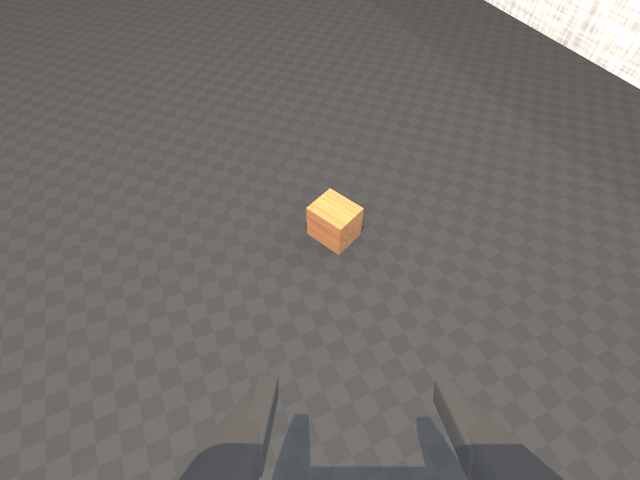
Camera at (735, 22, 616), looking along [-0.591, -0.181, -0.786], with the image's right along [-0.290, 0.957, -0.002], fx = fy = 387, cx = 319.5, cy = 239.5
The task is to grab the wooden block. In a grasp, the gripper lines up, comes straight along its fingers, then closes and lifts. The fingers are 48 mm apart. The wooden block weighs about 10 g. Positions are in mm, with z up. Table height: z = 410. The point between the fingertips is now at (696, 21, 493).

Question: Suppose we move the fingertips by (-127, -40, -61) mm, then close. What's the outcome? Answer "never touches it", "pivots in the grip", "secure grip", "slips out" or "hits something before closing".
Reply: secure grip
